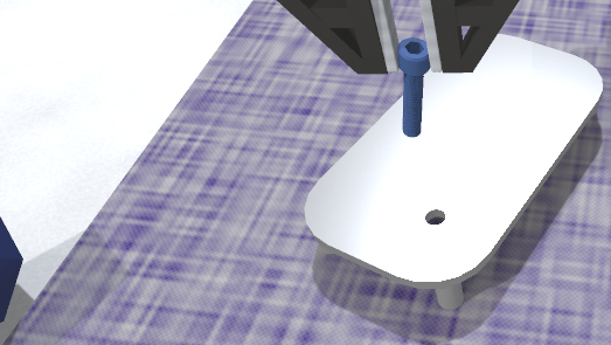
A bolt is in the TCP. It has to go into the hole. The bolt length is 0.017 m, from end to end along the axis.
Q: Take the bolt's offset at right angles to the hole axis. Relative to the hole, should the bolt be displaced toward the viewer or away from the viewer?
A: Away from the viewer

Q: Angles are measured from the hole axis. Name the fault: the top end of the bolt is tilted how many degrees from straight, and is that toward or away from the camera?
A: 9.3 degrees toward the camera

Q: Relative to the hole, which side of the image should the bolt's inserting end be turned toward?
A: Right

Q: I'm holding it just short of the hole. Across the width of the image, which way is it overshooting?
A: To the left.
